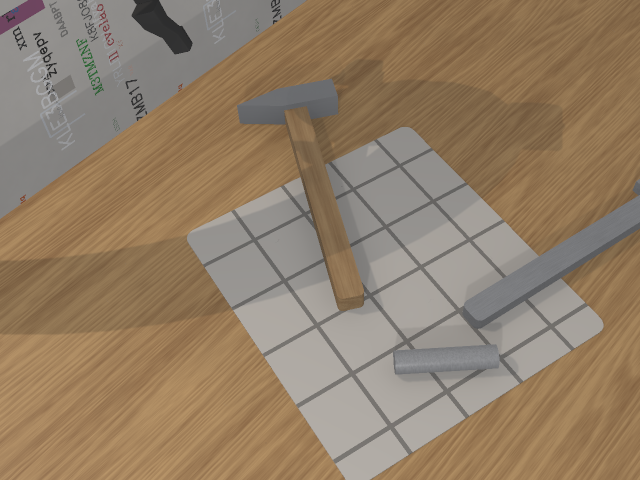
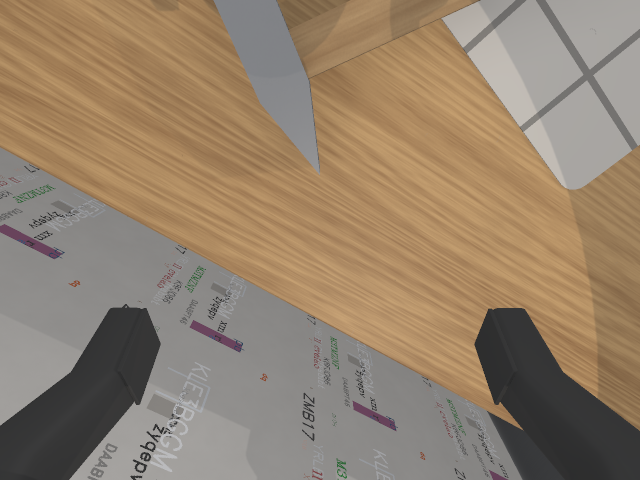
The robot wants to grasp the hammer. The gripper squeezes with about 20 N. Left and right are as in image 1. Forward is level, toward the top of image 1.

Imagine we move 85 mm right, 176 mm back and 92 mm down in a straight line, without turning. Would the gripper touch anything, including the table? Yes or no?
No
